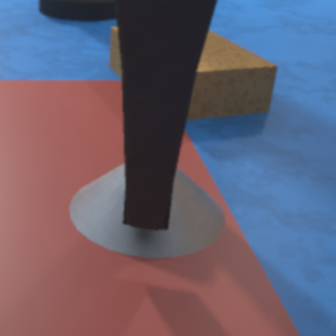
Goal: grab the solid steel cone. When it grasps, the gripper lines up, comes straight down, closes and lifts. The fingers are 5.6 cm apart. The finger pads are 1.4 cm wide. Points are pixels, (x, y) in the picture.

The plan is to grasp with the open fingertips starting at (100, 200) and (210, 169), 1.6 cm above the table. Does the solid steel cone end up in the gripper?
No
